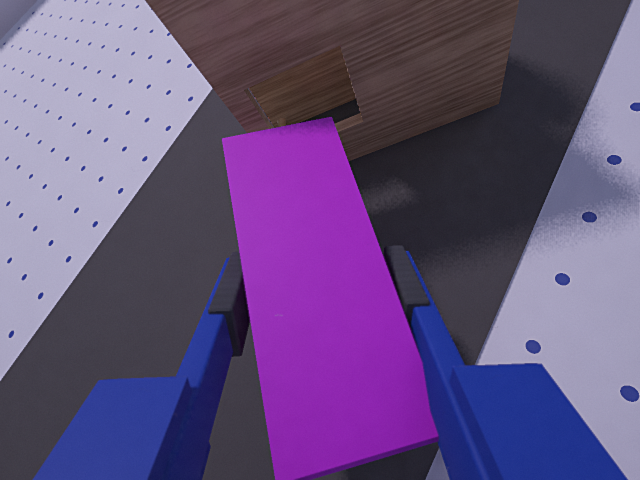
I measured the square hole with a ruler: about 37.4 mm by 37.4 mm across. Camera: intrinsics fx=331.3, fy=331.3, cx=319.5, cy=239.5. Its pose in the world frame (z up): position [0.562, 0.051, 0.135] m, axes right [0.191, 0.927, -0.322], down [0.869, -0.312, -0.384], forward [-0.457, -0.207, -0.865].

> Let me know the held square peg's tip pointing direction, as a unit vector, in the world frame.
[-1.00, -0.05, 0.04]
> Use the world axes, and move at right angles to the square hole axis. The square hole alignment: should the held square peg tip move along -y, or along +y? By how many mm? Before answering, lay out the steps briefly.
Move right ≈ 14.1 mm, along [0.00, 0.97, -0.23]
Move to the far side ≈ -0.2 mm, along [0.00, -0.23, -0.97]
y: 14.1 × 0.97 + -0.2 × -0.23 = 13.7 mm
Answer: 13.7 mm +y
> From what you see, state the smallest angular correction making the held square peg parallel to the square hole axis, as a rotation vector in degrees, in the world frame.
[0, -2, -3]
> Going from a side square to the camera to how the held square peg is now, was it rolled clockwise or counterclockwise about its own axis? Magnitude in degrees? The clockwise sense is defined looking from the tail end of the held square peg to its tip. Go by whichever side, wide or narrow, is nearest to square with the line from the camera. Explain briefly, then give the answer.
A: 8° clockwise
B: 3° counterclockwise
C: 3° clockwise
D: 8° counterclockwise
Across its tip, its midline runs from (238, 171) to (327, 152)
Square to the camera, that would run from (238, 172) to (327, 150)
So it's rolled about 3° clockwise
Answer: C
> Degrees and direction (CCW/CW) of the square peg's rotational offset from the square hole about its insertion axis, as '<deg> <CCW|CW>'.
18 CW
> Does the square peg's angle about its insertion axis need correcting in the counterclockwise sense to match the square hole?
Yes.
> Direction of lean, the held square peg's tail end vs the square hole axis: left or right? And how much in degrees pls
3° right
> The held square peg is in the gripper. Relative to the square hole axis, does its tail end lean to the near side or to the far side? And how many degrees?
1° to the far side
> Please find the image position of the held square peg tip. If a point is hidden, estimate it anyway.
(283, 161)
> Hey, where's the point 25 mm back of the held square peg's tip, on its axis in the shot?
(298, 218)
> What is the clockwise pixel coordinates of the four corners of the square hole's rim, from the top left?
(243, 90), (340, 45), (363, 121), (285, 153)
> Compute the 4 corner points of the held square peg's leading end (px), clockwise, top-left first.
(225, 137), (327, 117), (327, 179), (247, 197)
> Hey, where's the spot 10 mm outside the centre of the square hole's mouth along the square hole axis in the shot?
(313, 125)
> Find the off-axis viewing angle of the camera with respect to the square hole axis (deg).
41
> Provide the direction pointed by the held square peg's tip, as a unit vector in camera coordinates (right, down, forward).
[-0.24, -0.87, 0.44]
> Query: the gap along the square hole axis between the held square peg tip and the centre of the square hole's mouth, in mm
24.5
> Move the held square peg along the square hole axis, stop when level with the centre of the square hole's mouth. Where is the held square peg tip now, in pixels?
(274, 115)
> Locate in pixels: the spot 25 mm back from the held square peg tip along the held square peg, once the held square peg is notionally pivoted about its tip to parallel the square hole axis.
(294, 218)
